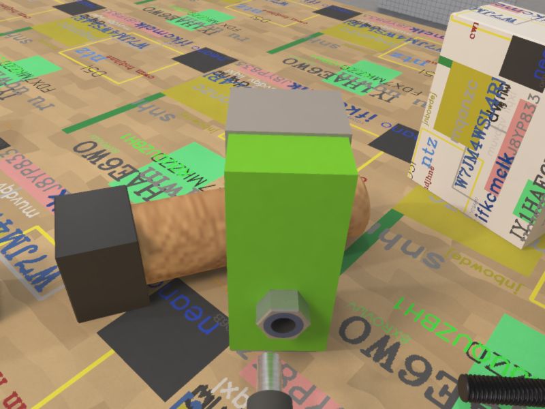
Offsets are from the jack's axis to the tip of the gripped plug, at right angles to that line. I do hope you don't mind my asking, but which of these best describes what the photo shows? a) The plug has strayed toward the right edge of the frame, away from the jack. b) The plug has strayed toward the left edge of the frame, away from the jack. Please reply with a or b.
b

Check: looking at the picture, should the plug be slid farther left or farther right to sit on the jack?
Farther right

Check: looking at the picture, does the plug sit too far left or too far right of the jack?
Too far left

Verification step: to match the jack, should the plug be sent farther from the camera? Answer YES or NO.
NO

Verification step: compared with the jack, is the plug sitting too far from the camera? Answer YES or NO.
YES

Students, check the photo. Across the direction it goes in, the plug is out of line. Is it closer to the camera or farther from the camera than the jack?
Farther
